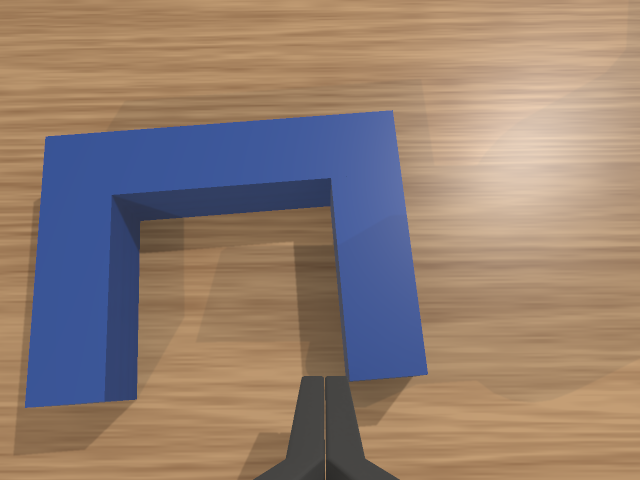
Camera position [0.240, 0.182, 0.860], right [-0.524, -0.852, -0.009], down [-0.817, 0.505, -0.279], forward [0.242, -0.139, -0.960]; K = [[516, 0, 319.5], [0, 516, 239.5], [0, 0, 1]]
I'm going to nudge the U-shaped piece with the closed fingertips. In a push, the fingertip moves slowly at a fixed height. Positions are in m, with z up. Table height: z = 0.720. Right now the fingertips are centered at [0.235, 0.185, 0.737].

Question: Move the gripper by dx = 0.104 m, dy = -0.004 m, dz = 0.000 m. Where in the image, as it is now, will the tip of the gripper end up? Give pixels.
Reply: [139, 70]

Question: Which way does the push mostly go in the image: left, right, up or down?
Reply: up

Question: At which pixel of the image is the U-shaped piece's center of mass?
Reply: [230, 231]

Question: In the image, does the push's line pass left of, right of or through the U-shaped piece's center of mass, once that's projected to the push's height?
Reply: Through it

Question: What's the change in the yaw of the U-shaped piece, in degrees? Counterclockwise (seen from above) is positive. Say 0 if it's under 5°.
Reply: 0
